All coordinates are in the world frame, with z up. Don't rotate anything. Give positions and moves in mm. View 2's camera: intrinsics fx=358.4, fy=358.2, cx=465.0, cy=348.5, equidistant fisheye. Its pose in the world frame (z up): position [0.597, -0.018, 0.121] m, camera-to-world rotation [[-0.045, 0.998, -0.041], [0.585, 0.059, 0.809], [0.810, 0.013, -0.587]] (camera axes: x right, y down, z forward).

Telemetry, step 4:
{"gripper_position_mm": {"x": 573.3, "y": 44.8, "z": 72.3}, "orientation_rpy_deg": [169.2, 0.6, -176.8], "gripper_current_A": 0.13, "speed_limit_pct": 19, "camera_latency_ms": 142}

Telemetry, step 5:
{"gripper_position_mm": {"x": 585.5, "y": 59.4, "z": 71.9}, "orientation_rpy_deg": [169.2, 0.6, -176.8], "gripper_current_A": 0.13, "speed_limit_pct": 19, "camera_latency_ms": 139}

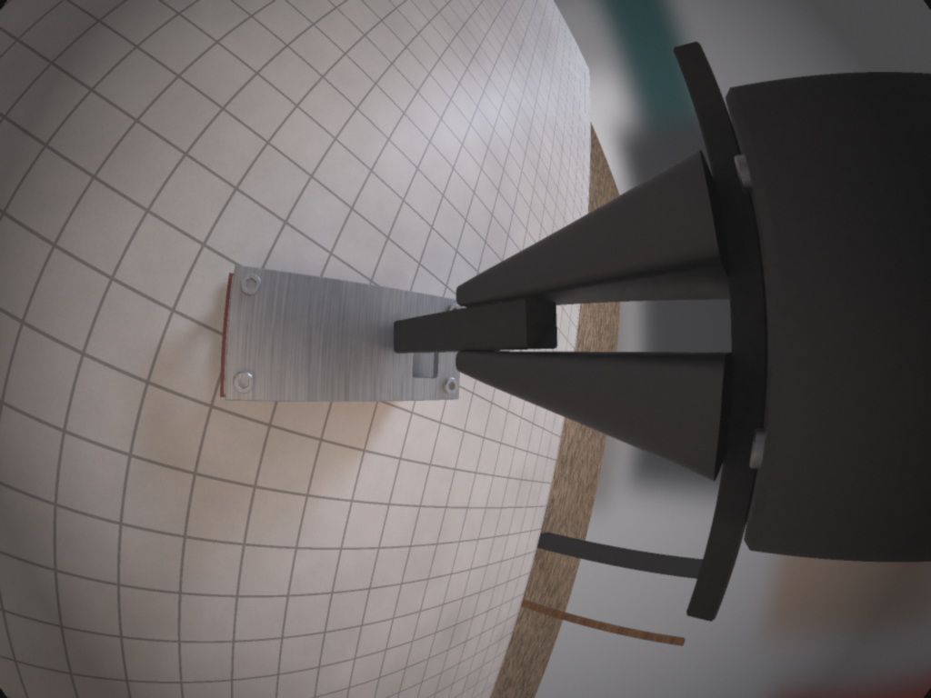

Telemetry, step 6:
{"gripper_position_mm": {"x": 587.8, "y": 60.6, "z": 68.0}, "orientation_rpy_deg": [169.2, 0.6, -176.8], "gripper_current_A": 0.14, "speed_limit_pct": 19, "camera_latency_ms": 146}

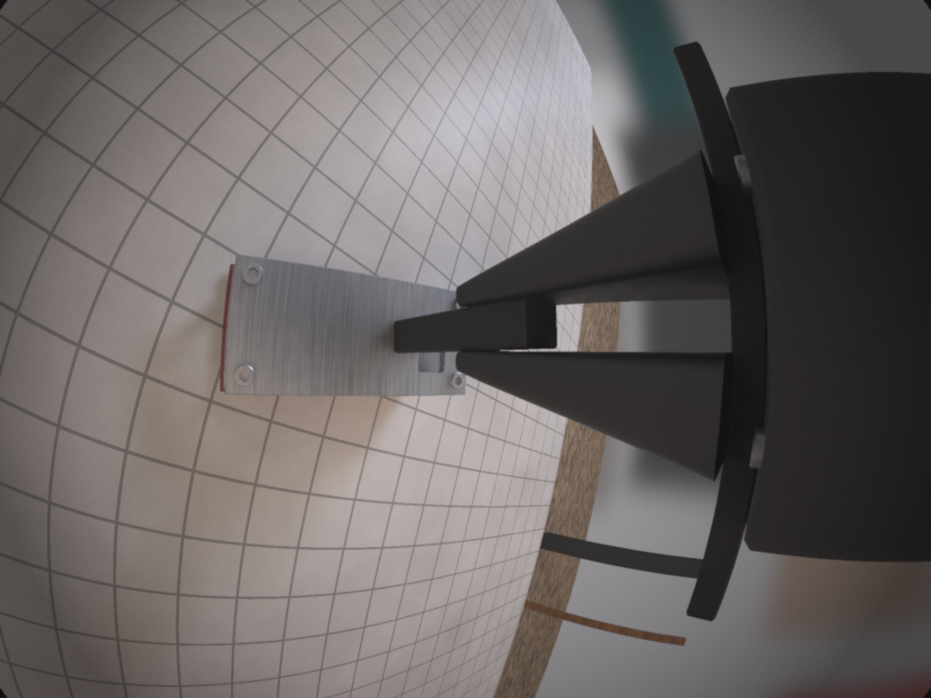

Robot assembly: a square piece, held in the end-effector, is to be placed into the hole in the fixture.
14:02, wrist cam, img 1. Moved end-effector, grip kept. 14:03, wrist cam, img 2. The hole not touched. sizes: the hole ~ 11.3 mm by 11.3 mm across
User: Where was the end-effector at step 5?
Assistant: {"x": 585.5, "y": 59.4, "z": 71.9}
